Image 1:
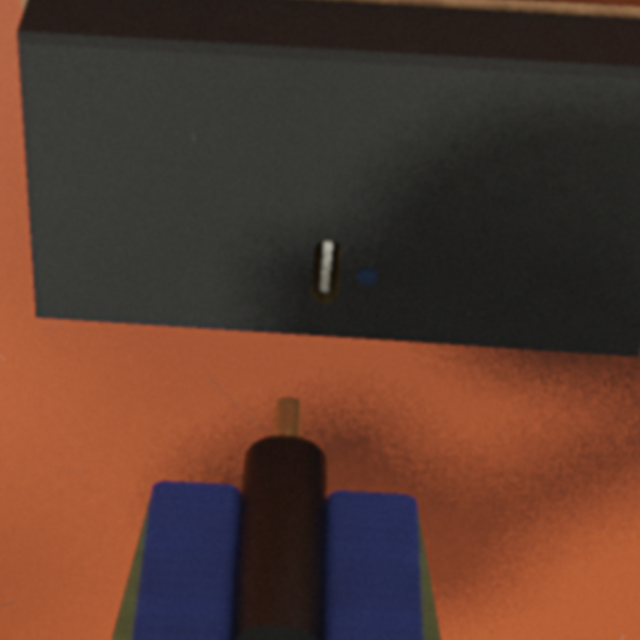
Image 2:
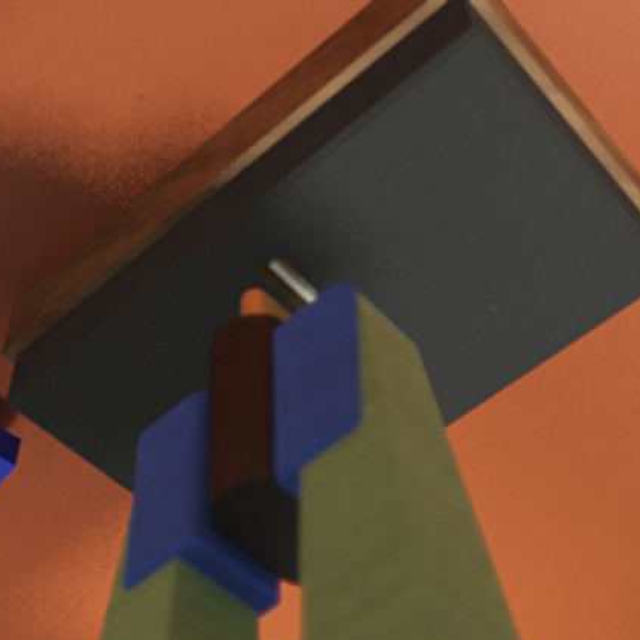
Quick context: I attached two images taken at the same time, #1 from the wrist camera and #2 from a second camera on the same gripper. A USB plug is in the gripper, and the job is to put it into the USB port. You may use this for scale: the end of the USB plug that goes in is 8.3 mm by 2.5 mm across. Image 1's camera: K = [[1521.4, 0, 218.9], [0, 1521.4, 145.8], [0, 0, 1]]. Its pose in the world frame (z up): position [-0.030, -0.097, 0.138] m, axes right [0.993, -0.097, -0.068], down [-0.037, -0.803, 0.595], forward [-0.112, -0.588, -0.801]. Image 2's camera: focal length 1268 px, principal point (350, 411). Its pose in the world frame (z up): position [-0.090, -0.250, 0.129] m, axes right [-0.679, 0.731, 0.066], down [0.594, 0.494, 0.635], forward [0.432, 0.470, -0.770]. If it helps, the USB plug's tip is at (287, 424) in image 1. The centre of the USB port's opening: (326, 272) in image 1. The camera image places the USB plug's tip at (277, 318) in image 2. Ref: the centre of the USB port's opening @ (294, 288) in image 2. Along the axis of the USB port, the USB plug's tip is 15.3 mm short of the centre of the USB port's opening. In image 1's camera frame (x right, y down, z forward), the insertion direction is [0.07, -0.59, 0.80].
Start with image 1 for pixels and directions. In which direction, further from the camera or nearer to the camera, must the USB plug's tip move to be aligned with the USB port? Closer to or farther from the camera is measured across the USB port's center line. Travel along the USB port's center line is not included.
Nearer

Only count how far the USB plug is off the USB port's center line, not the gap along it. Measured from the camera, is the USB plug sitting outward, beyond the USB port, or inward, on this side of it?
Outward

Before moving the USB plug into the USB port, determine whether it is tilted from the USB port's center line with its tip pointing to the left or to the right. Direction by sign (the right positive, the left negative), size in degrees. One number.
0.0

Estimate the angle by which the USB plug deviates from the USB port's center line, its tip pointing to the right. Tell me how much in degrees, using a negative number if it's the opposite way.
0.0

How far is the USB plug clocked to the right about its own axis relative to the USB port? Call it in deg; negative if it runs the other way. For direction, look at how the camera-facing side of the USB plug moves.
-1.1

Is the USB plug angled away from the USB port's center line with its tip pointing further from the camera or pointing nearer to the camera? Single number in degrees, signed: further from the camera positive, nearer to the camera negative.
0.0

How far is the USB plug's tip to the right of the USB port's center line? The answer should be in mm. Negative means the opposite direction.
-3

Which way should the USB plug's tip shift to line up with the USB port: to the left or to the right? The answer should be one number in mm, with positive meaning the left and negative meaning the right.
-3
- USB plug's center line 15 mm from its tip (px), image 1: (281, 549)
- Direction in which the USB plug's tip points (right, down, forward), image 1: [0.07, -0.59, 0.80]
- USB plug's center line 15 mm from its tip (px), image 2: (281, 425)
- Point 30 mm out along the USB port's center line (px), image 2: (305, 486)
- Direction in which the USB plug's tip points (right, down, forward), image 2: [-0.07, -0.64, 0.77]
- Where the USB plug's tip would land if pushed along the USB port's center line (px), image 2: (274, 230)
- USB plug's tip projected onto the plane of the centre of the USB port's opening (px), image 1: (291, 316)

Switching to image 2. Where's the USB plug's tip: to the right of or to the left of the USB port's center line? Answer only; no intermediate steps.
Left
